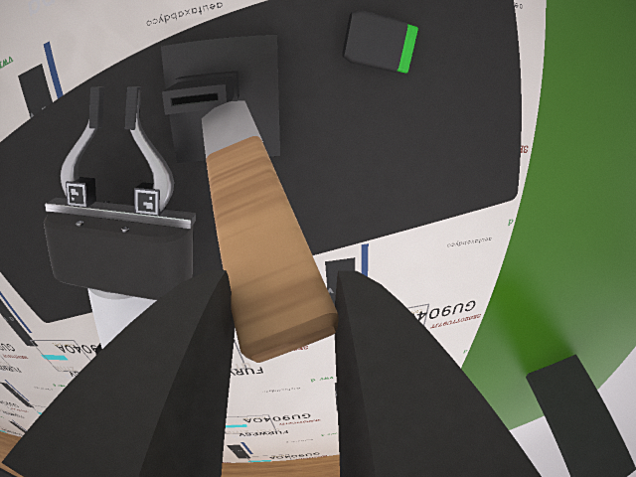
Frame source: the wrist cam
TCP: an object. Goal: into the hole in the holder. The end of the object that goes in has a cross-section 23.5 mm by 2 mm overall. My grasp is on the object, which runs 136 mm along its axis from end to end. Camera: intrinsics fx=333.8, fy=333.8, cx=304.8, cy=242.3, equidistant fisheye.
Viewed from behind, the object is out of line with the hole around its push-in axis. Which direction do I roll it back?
Clockwise
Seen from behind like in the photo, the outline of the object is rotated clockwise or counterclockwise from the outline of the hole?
counterclockwise
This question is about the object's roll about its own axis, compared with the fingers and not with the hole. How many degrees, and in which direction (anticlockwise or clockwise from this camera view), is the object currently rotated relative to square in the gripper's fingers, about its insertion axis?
14°, anticlockwise
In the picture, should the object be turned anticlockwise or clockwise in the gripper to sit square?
clockwise
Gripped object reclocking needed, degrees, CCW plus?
-14°
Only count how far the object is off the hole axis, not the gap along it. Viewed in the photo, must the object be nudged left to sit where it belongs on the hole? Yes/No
Yes
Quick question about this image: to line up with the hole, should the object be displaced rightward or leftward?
It should be displaced leftward.
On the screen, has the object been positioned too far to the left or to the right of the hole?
It has been positioned too far to the right.
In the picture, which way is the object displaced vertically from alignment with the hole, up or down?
Down
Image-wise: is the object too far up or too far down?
Too far down
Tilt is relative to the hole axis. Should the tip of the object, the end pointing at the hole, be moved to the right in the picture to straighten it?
Yes
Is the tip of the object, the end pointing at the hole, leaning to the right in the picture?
No
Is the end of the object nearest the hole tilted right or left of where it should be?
left
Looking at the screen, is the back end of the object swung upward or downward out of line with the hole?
downward
